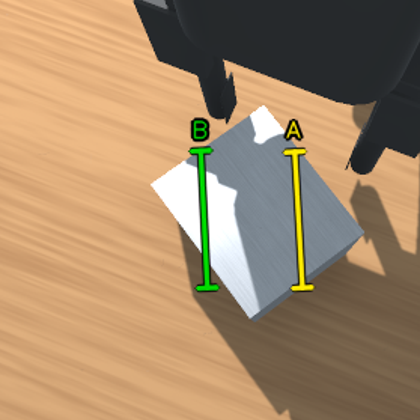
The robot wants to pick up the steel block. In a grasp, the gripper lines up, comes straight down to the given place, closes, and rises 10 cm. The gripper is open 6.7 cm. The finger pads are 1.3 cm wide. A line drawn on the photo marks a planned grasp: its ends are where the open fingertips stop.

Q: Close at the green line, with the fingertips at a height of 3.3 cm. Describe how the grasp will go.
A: It slips out as the fingers close.
